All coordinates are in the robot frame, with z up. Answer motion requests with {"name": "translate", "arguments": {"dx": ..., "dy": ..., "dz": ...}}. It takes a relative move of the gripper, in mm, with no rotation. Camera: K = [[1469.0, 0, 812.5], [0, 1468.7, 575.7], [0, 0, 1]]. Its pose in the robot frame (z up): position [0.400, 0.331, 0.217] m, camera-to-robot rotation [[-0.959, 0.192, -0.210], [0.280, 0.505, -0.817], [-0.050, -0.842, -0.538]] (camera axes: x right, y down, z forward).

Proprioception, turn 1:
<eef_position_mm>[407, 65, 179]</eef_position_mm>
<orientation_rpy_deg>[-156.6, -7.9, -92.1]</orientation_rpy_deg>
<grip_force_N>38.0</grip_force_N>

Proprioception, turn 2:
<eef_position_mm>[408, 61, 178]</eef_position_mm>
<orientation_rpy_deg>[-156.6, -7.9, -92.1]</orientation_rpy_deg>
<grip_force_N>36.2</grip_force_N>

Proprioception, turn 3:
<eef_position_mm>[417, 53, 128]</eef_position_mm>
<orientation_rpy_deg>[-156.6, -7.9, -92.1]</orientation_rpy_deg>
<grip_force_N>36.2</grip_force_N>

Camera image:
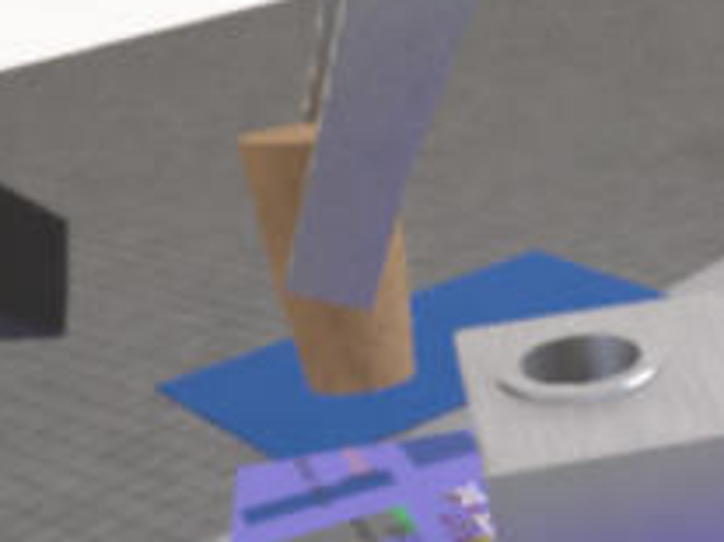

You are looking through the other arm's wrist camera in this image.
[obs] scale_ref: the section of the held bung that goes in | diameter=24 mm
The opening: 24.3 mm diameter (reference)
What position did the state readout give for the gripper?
[417, 53, 128]

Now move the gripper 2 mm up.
{"name": "translate", "arguments": {"dx": 0, "dy": 0, "dz": 2}}
